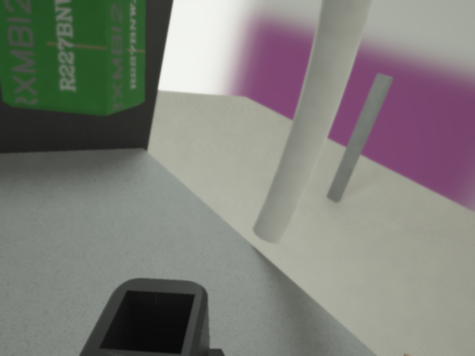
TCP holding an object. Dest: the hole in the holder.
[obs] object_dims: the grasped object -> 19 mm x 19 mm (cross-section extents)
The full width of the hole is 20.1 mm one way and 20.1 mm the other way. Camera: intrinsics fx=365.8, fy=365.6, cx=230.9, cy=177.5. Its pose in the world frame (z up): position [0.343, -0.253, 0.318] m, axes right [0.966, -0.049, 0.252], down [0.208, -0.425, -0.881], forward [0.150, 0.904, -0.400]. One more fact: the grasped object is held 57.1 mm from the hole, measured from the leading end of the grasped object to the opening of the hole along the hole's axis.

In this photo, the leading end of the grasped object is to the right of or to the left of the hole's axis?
Left
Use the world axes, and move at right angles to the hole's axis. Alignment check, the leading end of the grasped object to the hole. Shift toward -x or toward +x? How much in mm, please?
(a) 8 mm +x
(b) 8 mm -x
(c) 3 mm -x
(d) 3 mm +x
a
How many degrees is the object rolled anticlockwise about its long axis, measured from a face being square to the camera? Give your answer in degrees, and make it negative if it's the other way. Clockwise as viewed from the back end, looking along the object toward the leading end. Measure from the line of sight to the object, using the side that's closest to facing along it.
-28
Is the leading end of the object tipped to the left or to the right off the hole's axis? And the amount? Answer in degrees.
Left, 7 degrees
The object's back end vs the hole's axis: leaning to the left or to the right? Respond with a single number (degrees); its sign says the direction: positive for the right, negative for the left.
+7
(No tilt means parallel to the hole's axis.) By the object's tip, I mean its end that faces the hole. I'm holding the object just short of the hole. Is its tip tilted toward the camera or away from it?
Toward the camera.
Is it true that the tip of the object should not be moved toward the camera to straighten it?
Yes
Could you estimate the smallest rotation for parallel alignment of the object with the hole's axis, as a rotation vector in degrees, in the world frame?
[6, -5, 2]
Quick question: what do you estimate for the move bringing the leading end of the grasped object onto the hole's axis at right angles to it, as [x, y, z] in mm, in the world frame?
[8.0, -0.3, 2.1]
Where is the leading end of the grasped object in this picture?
(82, 105)
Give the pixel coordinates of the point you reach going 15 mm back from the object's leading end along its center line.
(78, 24)
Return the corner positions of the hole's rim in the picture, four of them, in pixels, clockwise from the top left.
(127, 290), (195, 294), (181, 354), (98, 348)
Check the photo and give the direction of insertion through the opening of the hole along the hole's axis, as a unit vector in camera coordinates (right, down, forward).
[0.00, 0.91, 0.43]
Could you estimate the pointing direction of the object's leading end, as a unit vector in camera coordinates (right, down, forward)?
[-0.08, 0.95, 0.31]
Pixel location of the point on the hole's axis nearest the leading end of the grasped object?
(124, 105)
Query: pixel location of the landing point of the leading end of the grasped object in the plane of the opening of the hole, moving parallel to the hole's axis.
(119, 319)
